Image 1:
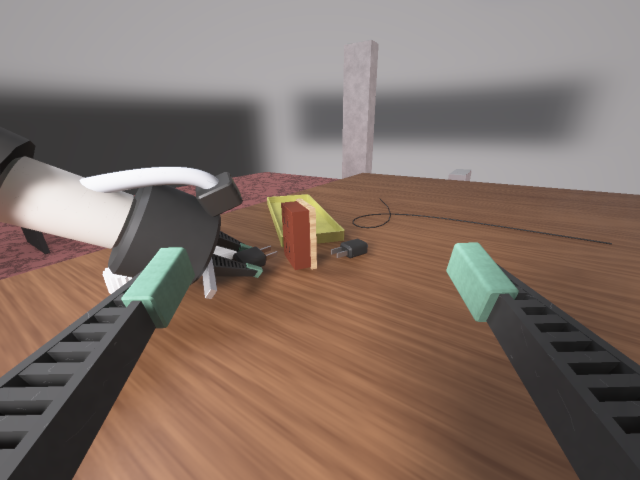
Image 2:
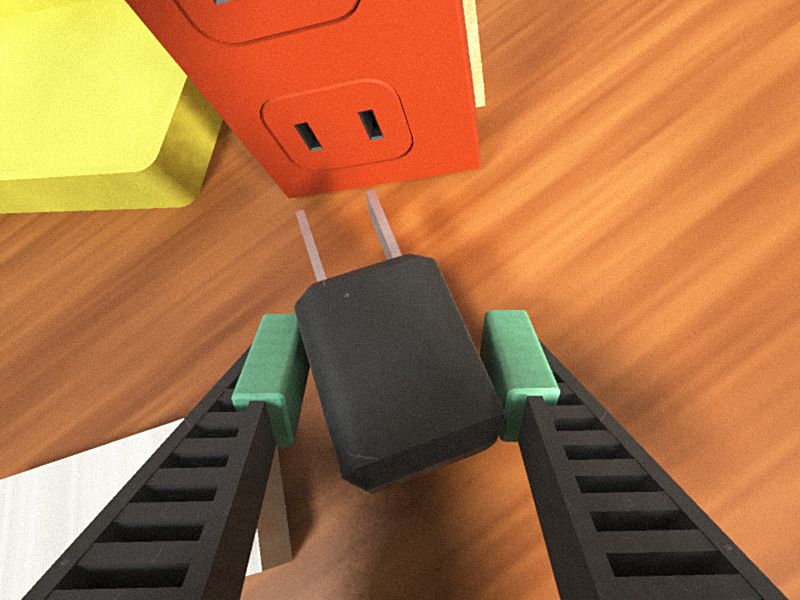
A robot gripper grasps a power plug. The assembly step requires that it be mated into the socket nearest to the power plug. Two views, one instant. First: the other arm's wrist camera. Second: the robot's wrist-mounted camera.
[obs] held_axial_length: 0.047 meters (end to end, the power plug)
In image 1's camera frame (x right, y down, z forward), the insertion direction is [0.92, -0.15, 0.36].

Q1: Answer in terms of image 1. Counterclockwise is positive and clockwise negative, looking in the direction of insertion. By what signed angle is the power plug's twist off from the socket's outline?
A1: -15°
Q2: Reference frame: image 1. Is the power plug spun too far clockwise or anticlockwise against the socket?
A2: clockwise
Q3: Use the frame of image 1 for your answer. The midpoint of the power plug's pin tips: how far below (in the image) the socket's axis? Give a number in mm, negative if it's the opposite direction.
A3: 1
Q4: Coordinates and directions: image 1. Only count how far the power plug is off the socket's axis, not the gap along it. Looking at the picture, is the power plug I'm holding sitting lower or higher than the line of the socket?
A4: lower
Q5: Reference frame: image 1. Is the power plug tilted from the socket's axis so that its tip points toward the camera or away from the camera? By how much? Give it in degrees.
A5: away, 18°
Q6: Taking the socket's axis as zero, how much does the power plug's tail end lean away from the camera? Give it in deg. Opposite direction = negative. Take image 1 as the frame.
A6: -18
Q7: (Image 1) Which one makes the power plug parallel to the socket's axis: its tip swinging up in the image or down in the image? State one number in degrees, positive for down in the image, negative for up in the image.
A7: 9
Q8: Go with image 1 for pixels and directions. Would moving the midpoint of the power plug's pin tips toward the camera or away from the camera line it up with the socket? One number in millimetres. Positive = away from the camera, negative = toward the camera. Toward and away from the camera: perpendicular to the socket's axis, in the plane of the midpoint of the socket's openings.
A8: -1
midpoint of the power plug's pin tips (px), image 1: (273,250)
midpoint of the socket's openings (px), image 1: (287,247)
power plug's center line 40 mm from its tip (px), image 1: (242,262)
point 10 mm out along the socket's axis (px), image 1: (279,248)
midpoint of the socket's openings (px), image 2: (339,131)
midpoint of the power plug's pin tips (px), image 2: (336,209)
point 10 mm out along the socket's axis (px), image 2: (336,174)
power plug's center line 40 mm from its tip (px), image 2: (415,423)
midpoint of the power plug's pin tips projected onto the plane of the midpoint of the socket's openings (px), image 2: (341,136)
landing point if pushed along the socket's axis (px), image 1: (287,248)
